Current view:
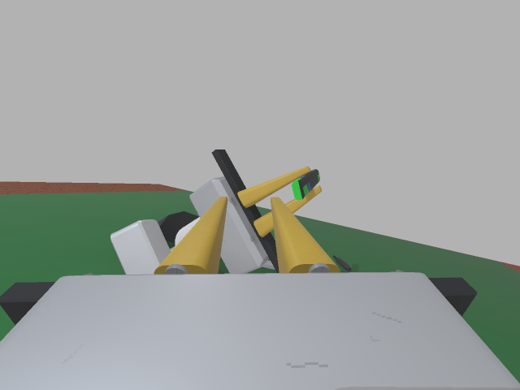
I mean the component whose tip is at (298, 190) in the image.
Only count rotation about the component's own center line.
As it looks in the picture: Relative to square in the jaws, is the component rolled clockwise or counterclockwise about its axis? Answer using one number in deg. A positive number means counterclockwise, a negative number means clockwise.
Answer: -18
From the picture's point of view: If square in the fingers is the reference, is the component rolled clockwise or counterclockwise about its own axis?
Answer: clockwise
